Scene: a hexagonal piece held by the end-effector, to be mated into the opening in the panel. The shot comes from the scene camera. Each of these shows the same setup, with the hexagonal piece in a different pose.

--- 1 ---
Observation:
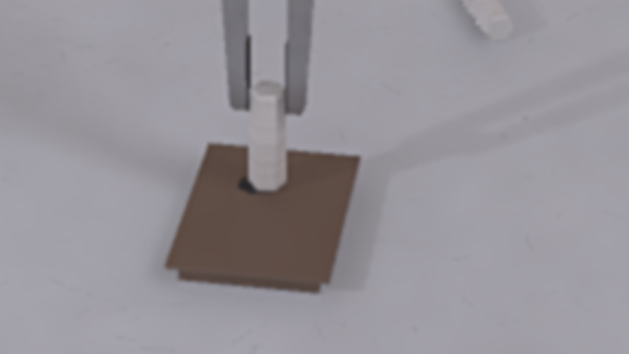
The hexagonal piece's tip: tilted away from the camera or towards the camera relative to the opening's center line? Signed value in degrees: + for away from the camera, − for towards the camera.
0
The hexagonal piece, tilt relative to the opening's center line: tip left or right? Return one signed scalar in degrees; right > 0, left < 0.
-1
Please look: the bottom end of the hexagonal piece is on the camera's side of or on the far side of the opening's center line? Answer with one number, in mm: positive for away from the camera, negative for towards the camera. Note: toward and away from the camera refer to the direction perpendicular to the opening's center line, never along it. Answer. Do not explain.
-0.6
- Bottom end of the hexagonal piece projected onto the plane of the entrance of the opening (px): (267, 185)

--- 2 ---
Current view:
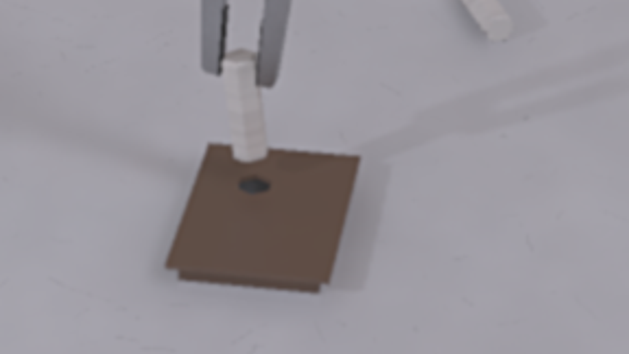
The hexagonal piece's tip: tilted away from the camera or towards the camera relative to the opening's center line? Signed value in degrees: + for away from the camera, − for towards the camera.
-5
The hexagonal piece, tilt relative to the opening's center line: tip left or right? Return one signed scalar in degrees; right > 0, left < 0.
5
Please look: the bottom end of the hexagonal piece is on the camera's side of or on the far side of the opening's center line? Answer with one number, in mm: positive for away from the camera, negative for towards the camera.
3.7
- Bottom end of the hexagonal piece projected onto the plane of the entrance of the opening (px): (251, 177)

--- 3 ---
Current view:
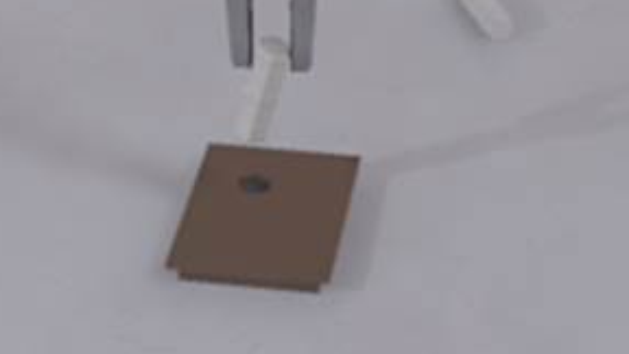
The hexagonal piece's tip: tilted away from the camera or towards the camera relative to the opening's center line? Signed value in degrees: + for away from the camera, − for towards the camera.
8
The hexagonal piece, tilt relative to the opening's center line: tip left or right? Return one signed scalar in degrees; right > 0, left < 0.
-13
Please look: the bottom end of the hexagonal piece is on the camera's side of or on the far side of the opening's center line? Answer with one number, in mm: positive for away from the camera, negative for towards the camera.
-5.3
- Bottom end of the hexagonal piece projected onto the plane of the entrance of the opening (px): (251, 193)
